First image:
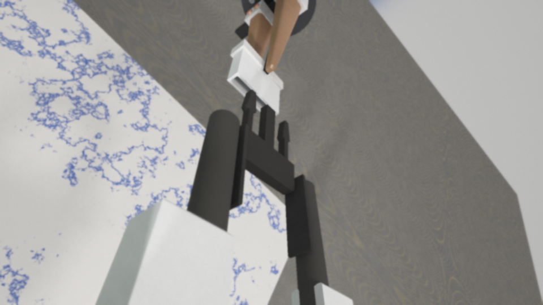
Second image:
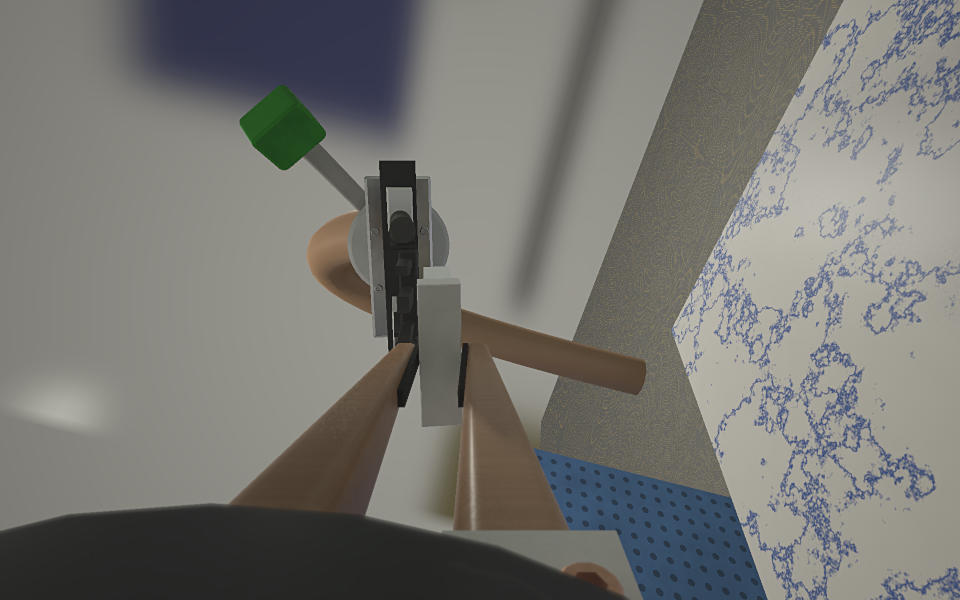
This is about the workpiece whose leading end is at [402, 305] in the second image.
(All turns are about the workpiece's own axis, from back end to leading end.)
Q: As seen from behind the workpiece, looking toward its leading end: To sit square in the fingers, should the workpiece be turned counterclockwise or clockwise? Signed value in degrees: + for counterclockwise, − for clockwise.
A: +0.1
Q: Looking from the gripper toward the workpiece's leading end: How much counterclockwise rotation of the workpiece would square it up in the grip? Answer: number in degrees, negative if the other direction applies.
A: +0.1
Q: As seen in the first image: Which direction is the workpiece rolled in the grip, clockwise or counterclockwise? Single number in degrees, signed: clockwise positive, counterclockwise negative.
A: +0.1
